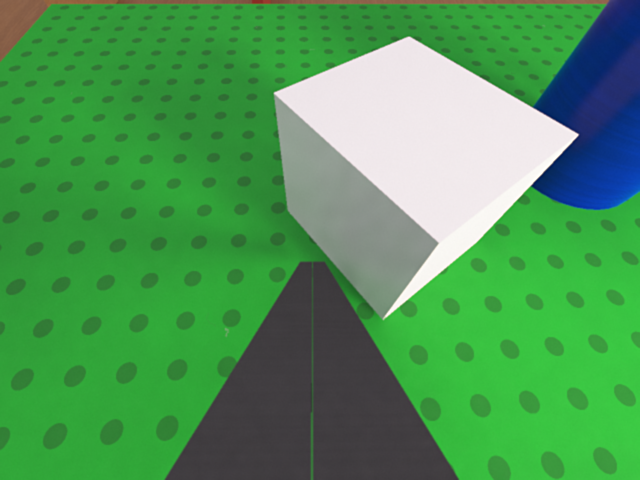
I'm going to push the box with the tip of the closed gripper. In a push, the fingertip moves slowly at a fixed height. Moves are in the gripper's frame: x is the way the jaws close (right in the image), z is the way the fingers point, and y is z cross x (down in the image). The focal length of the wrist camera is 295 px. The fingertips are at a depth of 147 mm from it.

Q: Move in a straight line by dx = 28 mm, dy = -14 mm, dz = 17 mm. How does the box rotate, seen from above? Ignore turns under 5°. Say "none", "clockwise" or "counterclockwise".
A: none
